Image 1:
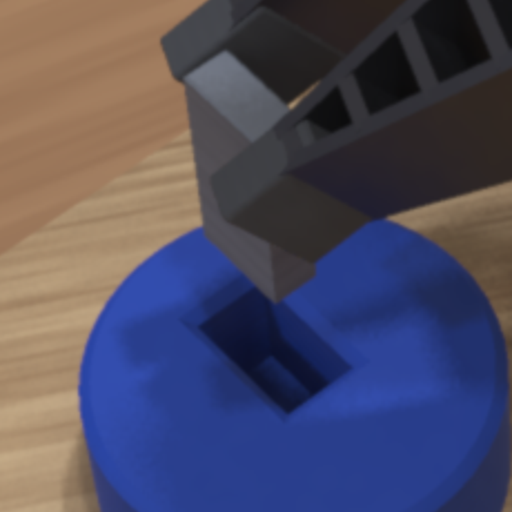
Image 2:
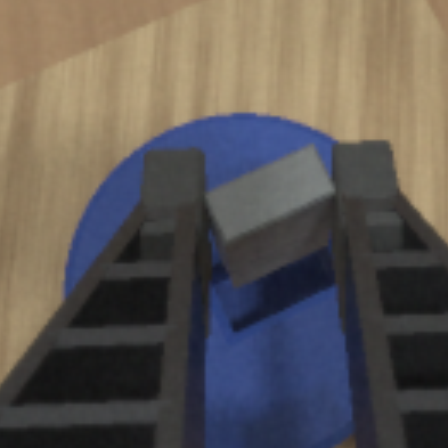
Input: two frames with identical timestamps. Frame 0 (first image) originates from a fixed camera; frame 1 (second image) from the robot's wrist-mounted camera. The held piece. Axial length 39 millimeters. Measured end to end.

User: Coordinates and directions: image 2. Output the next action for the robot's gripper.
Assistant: It's lined up and straight, so guide it straight in.
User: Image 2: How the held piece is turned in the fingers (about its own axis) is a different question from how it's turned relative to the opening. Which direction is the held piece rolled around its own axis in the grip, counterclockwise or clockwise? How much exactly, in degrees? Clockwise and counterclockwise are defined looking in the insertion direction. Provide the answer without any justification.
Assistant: 23° counterclockwise
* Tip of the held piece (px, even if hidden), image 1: (260, 257)
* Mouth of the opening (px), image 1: (273, 340)
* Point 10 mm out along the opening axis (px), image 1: (269, 302)
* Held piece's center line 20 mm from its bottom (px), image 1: (251, 176)
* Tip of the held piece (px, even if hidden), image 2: (271, 246)
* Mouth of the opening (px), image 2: (274, 273)
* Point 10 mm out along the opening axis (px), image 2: (273, 263)
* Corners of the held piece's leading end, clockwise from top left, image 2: (219, 248), (305, 208), (323, 244), (236, 285)
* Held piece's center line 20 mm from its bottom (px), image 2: (270, 221)
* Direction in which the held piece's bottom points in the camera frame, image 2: [0.01, 0.36, 0.93]
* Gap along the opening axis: 22 mm
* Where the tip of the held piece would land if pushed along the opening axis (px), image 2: (272, 270)
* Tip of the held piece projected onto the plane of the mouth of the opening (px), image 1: (270, 342)
